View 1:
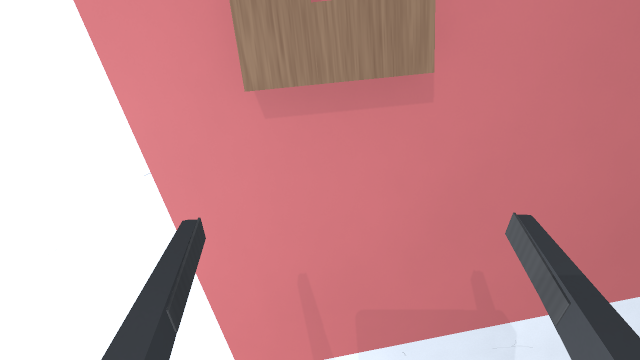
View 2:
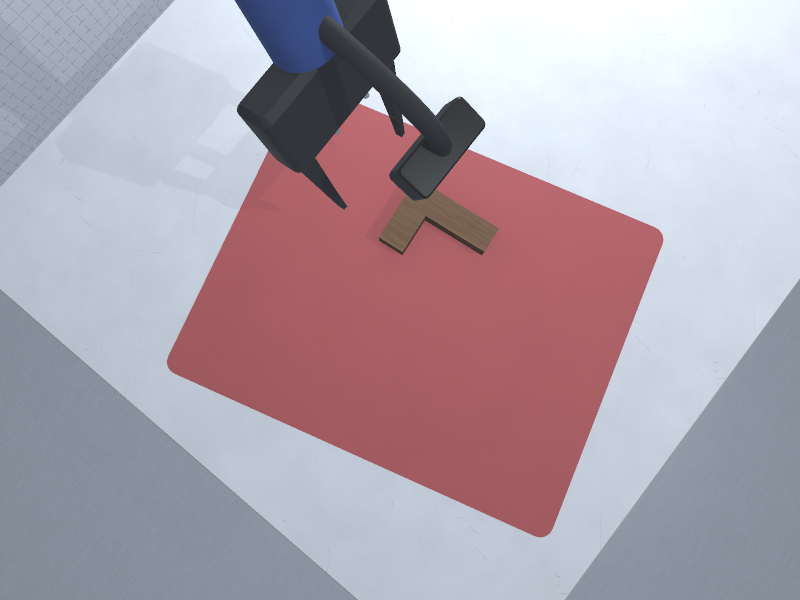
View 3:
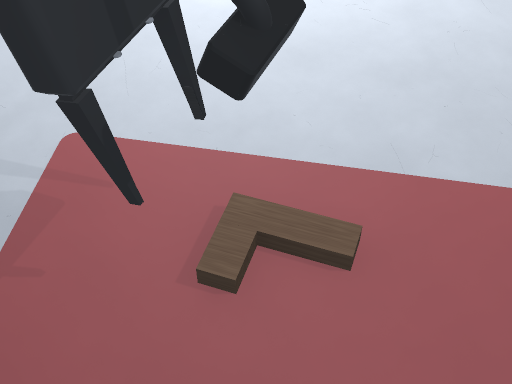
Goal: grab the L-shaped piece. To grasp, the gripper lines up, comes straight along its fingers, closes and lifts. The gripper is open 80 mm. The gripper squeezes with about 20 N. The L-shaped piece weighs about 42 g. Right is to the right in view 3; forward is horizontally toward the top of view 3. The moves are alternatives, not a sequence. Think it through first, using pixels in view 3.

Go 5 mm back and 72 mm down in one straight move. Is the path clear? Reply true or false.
Path of the gripper's tip: [170, 158] to [180, 232]
Height above the table: 79 mm to 7 mm
Nothing is in the way.
Answer: true

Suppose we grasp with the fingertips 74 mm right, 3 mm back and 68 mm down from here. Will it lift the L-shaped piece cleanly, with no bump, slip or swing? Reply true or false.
Open fingertips: [260, 268] and [302, 188]
Their height above the table: 10 mm
Way in: clear.
The fingers overlap it by 8 mm from their tips.
Width at the pads: 28 mm
Once gripped, the pads press on it about 5° from head-on.
Weight: about 42 g
Center of mass: [271, 238]
The pads can hold that.
Answer: true

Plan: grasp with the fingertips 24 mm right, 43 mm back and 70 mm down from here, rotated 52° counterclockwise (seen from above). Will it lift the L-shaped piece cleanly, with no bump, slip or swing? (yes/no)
Open fingertips: [187, 233] and [237, 319]
Their height above the table: 9 mm
Way in: clear.
The fingers overlap it by 10 mm from their tips.
They meet a corner or a slope.
That's too steep for friction to hold.
Answer: no
